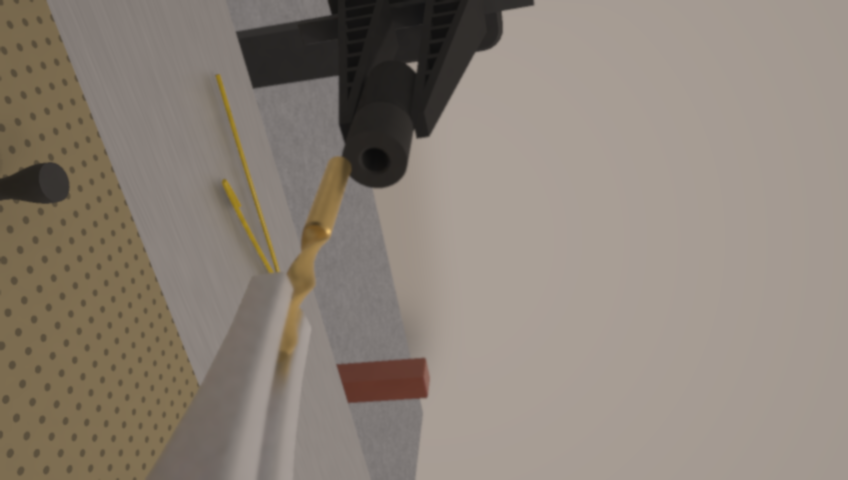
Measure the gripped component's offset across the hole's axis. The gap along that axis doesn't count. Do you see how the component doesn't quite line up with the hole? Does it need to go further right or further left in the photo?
It needs to go further right.
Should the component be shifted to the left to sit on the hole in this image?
No
